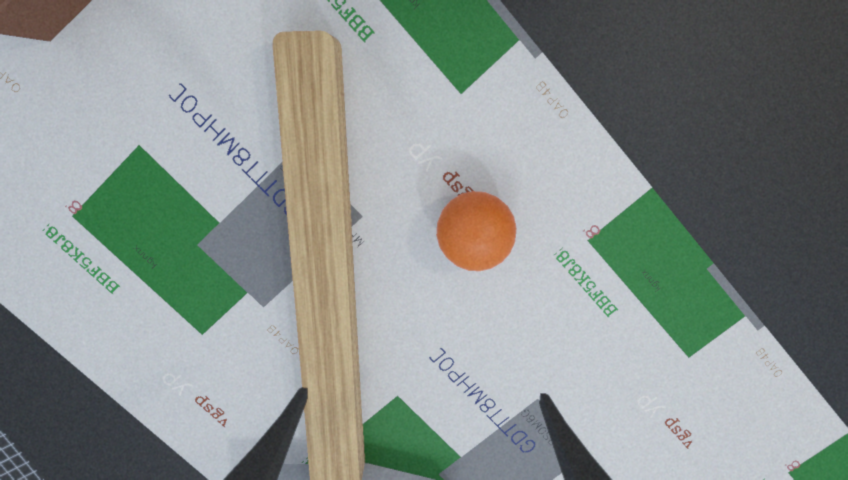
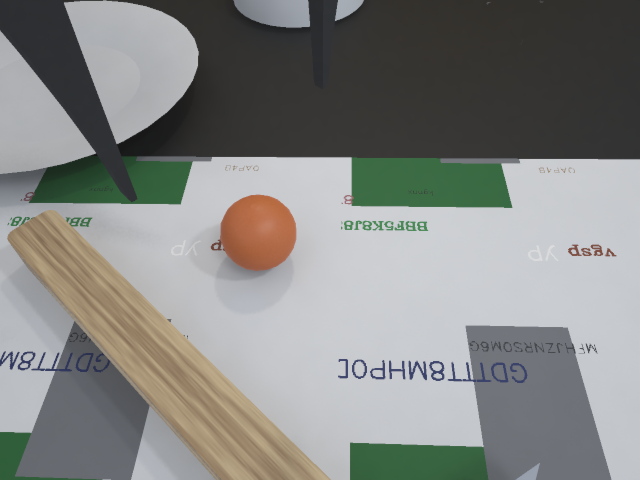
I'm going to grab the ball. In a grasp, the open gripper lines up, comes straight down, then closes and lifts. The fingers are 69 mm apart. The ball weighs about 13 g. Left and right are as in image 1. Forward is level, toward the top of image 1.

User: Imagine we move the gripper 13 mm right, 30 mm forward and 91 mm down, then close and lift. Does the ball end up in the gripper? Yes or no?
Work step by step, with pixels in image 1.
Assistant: Open fingertips: [378, 223] and [532, 226]
Their height above the table: 11 mm
Way in: clear.
The fingers overlap it by 24 mm from their tips.
Width at the pads: 34 mm
Once gripped, the pads press on it head-on.
Weight: about 13 g
Center of mass: [476, 231], 1 mm horizontally from the middle of where it's gripped
The pads can hold that.
Answer: Yes

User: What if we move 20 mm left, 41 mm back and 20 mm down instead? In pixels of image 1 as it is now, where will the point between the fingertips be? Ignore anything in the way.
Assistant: [367, 468]

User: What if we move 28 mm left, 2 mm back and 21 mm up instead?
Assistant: [317, 444]

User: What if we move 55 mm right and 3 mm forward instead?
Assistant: [609, 388]

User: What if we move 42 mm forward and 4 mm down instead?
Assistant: [423, 257]
